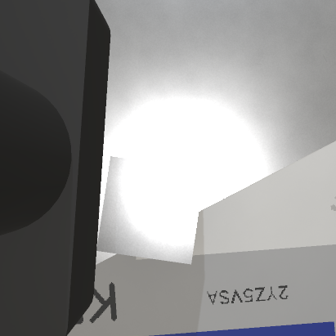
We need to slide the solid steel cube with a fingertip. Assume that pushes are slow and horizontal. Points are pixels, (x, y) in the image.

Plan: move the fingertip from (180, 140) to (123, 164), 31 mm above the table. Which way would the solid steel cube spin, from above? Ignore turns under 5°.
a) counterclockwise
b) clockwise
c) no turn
a
